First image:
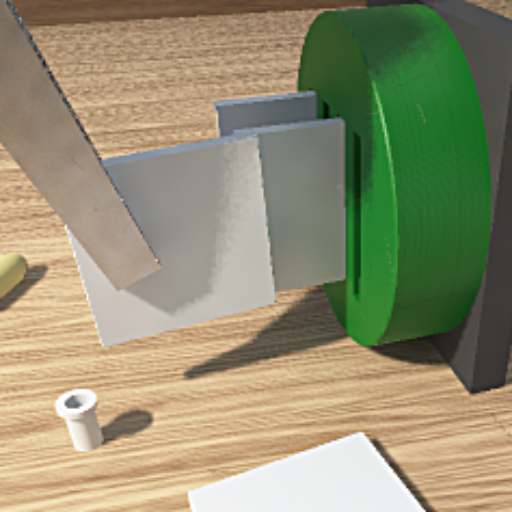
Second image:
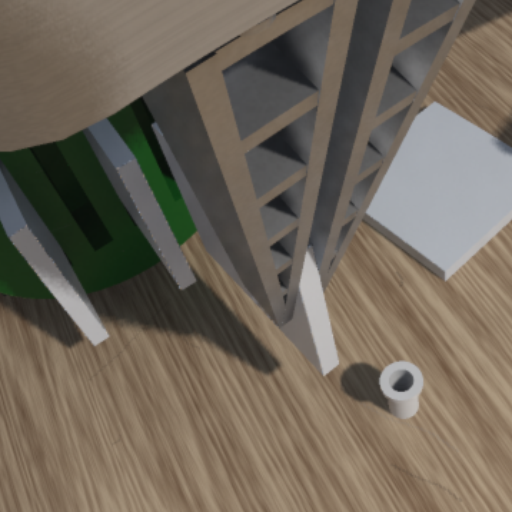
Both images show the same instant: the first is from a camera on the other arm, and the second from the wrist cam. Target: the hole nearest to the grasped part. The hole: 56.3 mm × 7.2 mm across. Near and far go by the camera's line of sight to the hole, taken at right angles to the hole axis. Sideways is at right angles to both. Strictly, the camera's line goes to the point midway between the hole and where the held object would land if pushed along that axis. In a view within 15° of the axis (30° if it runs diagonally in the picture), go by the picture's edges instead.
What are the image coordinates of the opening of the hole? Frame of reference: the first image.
(356,223)
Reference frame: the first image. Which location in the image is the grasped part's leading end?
(265,223)
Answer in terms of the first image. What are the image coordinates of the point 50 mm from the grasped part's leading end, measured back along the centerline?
(100,260)
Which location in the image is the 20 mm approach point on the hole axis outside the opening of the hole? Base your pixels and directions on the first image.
(295,232)
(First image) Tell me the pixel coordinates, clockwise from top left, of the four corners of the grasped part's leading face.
(252,131), (258,137), (276,303), (271,295)
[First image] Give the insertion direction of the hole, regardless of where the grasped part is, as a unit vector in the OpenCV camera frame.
[0.95, -0.20, 0.22]
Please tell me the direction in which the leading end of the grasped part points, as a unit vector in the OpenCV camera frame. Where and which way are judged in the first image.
[0.92, -0.27, 0.28]
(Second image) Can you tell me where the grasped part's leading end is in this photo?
(189,188)
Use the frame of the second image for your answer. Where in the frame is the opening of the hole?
(158,137)
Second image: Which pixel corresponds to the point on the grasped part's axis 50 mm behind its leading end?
(301,301)
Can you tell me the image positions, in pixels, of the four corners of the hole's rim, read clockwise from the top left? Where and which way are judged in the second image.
(116,74), (138,61), (193,190), (175,201)
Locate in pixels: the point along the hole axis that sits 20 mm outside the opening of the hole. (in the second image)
(186,173)
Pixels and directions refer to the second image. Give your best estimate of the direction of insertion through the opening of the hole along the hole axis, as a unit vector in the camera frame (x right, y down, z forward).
[-0.52, -0.68, 0.52]
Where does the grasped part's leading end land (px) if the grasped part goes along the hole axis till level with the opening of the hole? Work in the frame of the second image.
(146,134)
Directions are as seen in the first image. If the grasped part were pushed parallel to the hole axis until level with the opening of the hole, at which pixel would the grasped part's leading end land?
(354,209)
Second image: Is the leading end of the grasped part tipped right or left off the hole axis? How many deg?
Left, 5°
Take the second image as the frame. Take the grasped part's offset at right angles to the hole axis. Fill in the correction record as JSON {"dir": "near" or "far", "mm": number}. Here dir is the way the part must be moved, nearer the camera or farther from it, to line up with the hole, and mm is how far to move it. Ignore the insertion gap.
{"dir": "far", "mm": 4}
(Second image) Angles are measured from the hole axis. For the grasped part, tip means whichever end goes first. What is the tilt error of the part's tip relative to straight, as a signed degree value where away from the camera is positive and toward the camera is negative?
-3°
